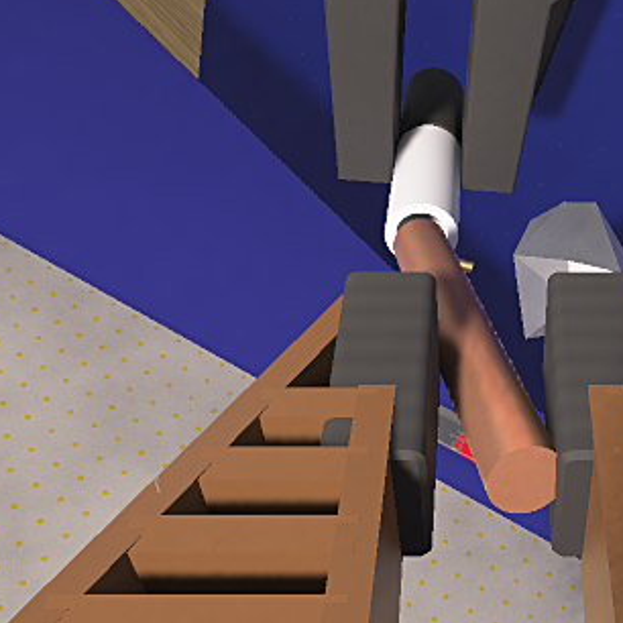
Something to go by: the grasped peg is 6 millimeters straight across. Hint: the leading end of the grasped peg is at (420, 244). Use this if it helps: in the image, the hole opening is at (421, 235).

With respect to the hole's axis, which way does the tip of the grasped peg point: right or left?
left
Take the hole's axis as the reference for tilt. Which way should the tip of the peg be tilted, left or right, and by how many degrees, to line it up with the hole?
Right, 12 degrees
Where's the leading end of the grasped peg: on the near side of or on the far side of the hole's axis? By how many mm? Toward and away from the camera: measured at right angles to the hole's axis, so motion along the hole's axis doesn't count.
near side, 5.4 mm
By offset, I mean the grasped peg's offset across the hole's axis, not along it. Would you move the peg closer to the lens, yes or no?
No
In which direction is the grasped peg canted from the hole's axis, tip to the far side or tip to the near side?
far side
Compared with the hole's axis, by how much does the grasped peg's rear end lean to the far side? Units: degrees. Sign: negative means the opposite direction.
-11
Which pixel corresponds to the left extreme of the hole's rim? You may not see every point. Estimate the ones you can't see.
(395, 232)
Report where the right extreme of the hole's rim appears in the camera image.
(447, 238)
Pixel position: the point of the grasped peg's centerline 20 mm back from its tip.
(458, 329)
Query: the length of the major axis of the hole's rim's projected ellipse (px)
52 px
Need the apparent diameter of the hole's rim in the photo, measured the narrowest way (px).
44 px
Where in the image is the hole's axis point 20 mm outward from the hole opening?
(412, 337)
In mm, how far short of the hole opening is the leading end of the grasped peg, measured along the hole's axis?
10.3 mm
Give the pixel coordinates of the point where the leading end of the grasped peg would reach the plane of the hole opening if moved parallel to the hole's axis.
(424, 196)
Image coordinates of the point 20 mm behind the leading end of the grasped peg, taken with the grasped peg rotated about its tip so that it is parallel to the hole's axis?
(409, 360)
